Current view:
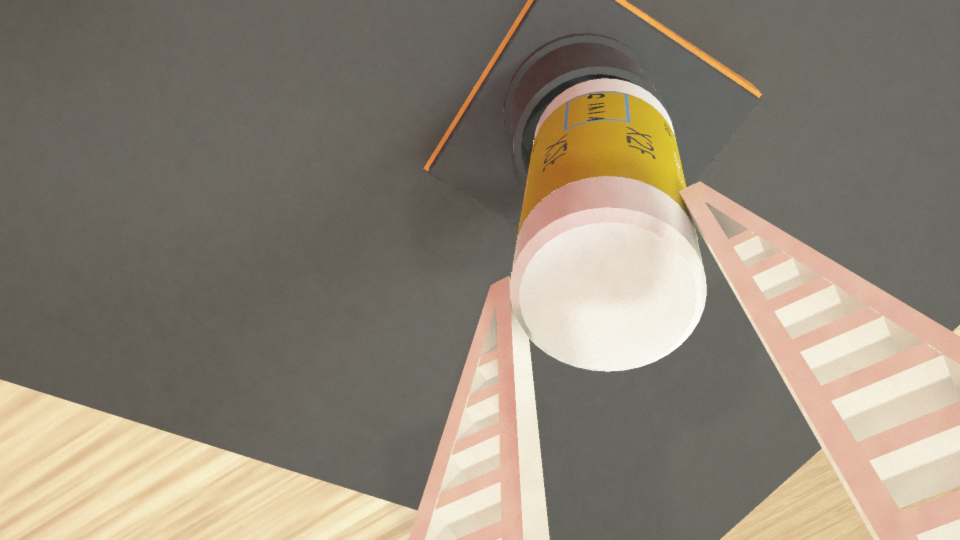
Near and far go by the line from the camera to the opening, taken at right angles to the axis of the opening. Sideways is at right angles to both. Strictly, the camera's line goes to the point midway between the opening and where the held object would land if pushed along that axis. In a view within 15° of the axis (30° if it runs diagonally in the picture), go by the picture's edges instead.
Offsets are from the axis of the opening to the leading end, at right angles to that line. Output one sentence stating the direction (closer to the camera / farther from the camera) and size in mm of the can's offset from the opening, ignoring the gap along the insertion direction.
The can is 1.6 mm closer to the camera.
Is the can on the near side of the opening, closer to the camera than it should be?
Yes
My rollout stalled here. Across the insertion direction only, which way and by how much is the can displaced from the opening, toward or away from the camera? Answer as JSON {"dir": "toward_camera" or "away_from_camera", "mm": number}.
{"dir": "toward_camera", "mm": 1.6}
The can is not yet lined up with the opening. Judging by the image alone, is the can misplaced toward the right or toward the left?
Toward the right
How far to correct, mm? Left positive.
2.6 mm
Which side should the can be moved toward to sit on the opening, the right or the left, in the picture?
left
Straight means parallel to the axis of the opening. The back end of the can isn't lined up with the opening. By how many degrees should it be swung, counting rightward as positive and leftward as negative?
+7.8°
